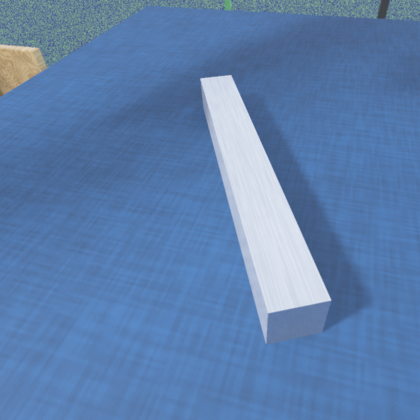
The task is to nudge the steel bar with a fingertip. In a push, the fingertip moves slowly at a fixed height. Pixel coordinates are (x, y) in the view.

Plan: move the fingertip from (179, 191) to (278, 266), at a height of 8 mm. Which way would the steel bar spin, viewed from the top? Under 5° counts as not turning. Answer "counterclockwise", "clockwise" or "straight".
counterclockwise
